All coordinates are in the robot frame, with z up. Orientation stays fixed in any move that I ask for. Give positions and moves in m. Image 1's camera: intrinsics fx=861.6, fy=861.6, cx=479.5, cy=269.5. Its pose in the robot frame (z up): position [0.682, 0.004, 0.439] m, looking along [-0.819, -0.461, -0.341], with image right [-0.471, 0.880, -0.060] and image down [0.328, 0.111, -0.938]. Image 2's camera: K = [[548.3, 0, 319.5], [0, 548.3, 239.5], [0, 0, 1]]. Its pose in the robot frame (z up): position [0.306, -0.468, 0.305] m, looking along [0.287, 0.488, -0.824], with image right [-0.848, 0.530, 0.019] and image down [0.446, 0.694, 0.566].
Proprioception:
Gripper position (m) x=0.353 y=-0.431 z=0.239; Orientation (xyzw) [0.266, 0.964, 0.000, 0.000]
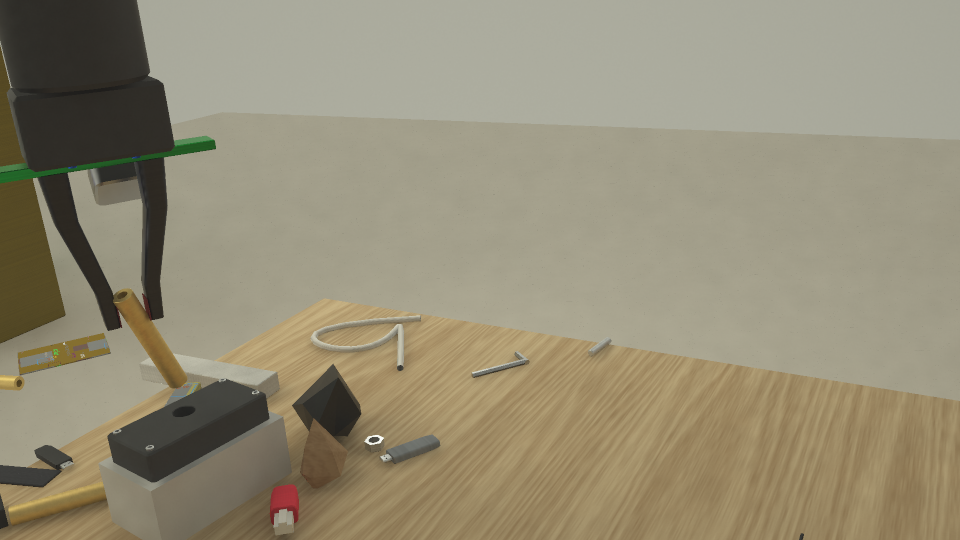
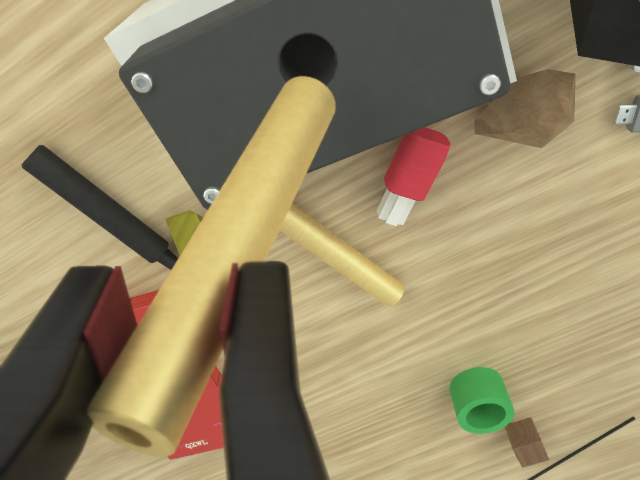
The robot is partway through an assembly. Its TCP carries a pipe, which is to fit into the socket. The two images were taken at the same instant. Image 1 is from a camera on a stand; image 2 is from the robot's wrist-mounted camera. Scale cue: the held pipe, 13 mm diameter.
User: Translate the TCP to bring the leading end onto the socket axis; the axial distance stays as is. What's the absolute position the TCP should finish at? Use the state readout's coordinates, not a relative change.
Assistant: x=0.352 y=-0.432 z=0.239
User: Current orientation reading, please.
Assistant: [0.266, 0.964, 0.000, 0.000]
